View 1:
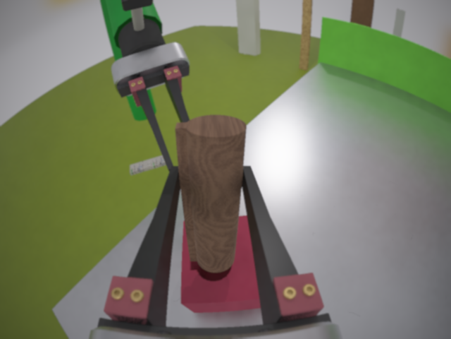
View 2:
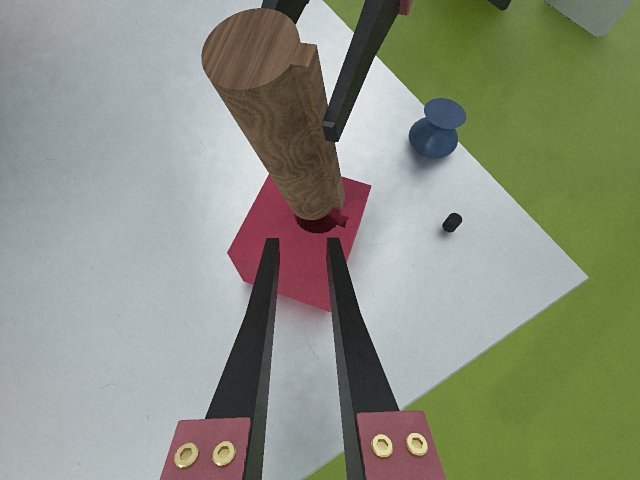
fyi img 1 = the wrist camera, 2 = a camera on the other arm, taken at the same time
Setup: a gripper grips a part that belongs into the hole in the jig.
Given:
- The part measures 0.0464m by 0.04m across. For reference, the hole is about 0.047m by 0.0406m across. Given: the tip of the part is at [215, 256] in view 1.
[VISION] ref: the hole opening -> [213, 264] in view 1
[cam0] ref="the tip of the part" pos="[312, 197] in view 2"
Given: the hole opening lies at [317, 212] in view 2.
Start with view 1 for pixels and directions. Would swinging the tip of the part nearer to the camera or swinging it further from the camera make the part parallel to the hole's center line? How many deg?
10° further

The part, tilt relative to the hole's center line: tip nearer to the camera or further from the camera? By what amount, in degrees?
10° nearer

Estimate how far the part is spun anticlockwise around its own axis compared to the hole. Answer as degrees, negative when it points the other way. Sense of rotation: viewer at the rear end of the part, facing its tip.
+2

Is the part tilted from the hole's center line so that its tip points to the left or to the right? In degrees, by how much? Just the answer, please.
10° left

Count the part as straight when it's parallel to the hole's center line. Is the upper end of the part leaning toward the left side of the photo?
No

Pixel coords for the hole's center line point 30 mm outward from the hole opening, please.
[209, 254]

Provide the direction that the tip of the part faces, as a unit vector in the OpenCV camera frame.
[-0.03, 0.84, 0.54]

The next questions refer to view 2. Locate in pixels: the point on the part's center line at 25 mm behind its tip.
[306, 183]

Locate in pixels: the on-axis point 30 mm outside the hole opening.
[318, 192]

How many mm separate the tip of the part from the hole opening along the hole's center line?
22 mm

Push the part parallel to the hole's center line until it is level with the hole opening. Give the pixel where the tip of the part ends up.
[312, 211]

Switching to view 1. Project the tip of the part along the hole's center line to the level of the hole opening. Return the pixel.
[217, 263]

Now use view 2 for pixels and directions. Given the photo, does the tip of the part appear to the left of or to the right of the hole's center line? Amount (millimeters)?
5 mm left

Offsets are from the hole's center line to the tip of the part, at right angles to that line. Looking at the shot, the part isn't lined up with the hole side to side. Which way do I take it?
Right

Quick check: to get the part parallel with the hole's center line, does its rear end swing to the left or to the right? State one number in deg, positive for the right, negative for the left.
+10
